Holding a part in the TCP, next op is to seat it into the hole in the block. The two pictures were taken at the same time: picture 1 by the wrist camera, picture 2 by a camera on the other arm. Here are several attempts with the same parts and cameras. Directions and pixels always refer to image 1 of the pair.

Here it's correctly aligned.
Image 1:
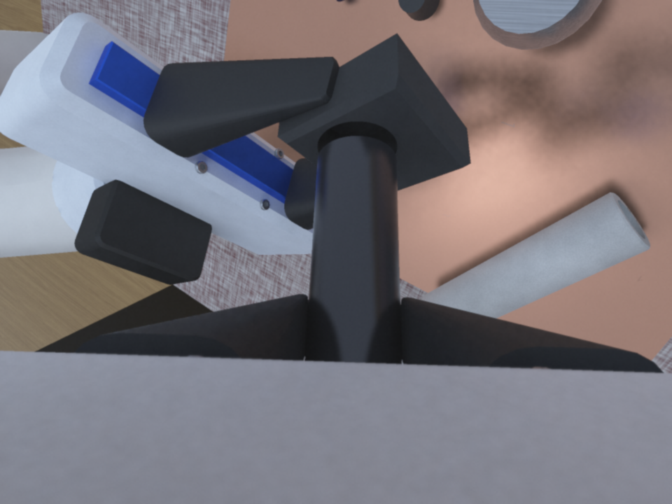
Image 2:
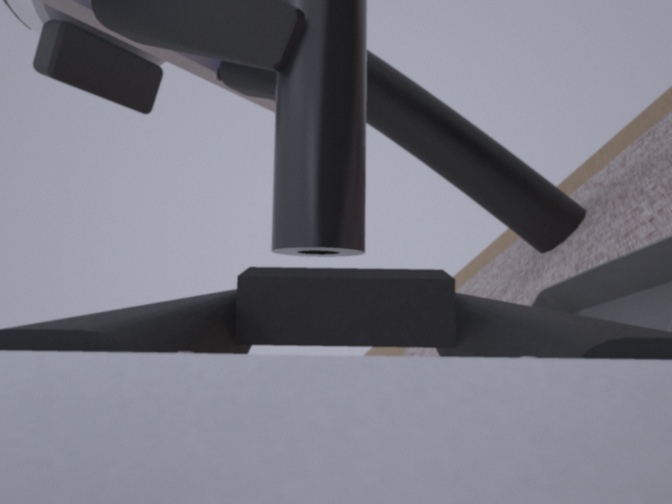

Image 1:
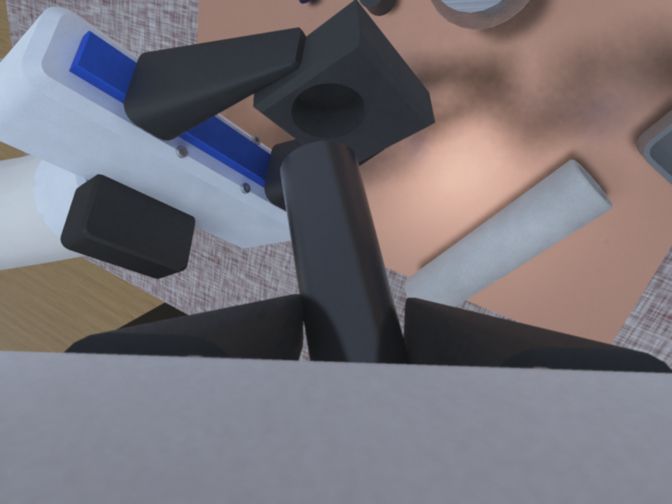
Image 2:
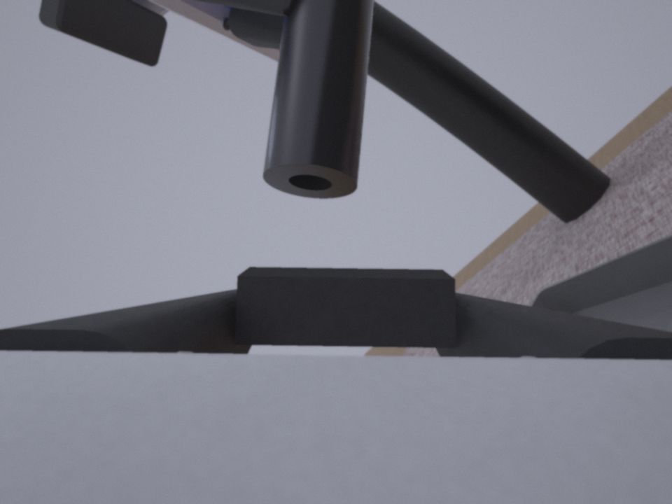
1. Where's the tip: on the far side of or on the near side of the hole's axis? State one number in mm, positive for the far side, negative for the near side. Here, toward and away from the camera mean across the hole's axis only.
+0.1

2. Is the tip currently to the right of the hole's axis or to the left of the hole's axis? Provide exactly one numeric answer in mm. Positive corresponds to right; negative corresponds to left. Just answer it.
-3.9

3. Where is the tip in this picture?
[319, 167]

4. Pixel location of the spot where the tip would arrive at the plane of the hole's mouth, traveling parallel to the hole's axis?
[316, 113]
